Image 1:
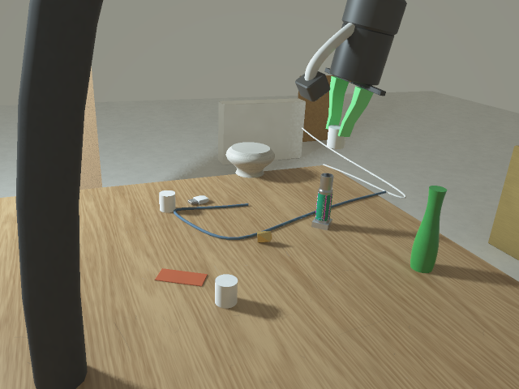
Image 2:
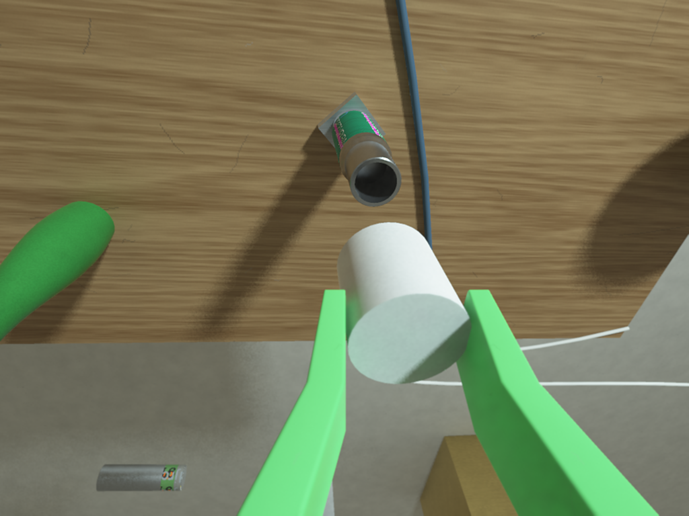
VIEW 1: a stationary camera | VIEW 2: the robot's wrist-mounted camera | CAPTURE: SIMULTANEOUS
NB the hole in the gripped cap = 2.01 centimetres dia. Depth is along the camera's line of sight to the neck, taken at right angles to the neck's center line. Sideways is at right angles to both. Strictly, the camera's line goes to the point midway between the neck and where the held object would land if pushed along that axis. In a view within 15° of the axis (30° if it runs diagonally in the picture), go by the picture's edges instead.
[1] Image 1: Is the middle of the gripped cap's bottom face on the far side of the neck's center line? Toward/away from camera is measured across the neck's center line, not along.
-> No
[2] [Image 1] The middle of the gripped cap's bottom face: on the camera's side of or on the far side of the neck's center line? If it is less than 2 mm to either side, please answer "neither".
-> neither
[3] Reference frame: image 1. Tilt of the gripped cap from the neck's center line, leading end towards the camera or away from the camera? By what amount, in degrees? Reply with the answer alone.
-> 0°
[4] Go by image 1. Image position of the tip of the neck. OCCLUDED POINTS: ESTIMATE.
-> (327, 175)
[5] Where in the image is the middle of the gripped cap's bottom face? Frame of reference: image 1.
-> (335, 146)
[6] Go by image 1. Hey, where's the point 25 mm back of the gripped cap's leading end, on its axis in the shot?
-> (337, 129)
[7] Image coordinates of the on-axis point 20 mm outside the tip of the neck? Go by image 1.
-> (328, 161)
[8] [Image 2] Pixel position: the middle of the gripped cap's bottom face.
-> (383, 264)
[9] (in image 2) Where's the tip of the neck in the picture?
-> (375, 183)
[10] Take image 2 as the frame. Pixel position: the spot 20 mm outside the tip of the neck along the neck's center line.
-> (386, 207)
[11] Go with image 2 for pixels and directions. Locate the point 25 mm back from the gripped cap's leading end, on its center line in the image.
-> (407, 333)
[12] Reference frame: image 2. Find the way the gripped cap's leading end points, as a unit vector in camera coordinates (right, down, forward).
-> [-0.10, -0.54, 0.84]
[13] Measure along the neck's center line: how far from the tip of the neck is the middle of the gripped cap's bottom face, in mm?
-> 43.6 mm
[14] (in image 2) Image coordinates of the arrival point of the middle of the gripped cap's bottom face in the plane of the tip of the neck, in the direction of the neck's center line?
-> (361, 196)
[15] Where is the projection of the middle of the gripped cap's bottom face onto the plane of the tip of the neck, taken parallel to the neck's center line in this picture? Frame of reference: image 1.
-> (332, 175)
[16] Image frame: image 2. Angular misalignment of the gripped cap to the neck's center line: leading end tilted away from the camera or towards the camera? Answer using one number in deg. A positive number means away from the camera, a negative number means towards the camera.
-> 0
